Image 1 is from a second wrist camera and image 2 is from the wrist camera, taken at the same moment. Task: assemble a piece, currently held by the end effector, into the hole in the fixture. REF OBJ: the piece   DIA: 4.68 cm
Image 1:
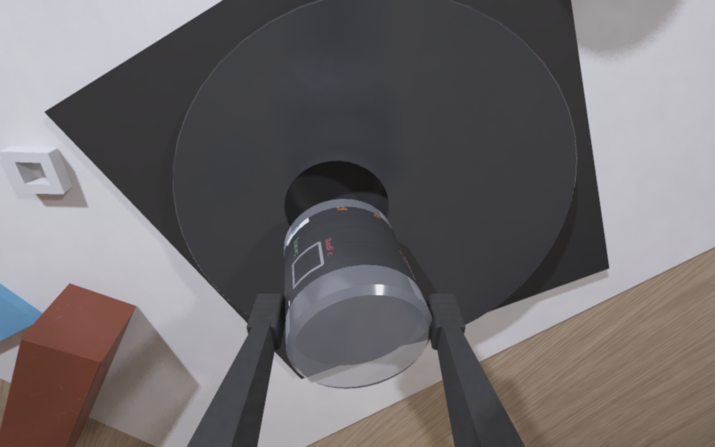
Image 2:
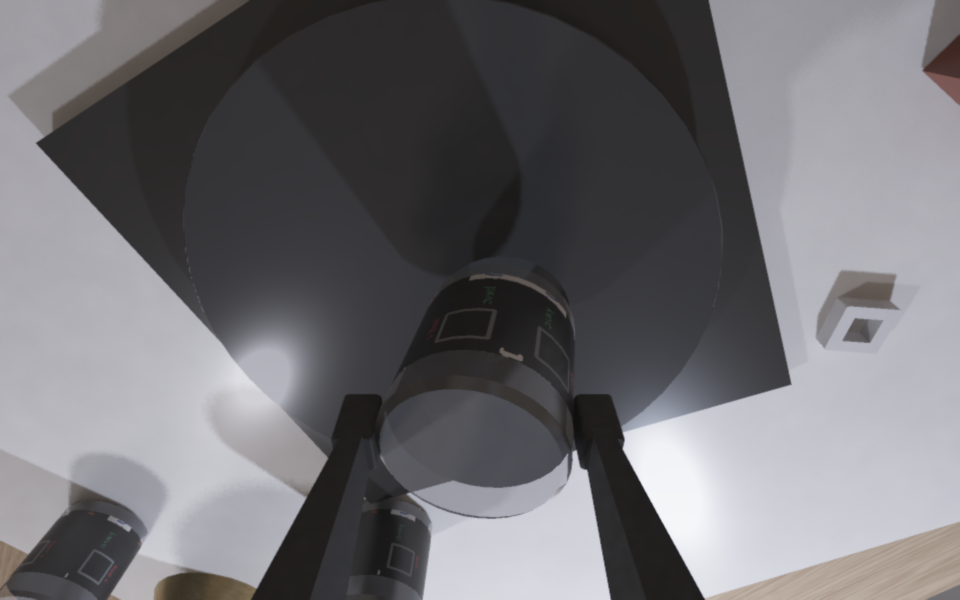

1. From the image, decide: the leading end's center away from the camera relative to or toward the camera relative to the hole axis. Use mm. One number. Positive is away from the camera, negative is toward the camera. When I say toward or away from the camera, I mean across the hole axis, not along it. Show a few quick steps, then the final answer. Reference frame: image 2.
Image 2: leading end at (500,325), hole at (502,316)
Image 1: leading end at (339,244), hole at (337,209)
Let g be the gap along the axis, d the offset away from image 2's camera, and s the offset to the right in image 2
s ≈ -0.5 mm
In image 2 it looks 3.0 mm out along the axis: 0.56 g + 0.83 d = 3.0
In image 1 it looks 15.1 mm out along the axis: 0.5 g - 0.86 d + 0.02 s = 15.1
Solving: g = 16.9 mm, d = -7.8 mm
So: -7.8

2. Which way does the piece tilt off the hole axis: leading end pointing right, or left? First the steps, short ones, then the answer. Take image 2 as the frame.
Leading end at (500,325)
50 mm back along its center line: (472,444)
If it were straight, that would be at (498,447)
The difference has a component of 25.7 px left
At about 4.22 px/mm, that's 25.7 / 4.22 = 6.1 mm
Its tail end leans asin(6.1 / 50) = 7° that way, so its leading end points right
So: right

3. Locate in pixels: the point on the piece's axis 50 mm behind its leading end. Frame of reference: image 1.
(359,334)

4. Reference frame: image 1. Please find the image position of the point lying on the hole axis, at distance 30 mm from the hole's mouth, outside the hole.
(337,248)

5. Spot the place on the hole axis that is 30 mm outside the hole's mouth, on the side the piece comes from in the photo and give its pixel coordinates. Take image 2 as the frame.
(501,371)

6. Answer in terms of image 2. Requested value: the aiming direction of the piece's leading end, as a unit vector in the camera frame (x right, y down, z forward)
[0.17, -0.53, 0.83]

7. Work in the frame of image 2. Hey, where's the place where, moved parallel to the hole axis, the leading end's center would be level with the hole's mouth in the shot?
(501,297)

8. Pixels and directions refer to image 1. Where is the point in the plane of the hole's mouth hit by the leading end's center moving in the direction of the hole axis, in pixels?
(338,223)
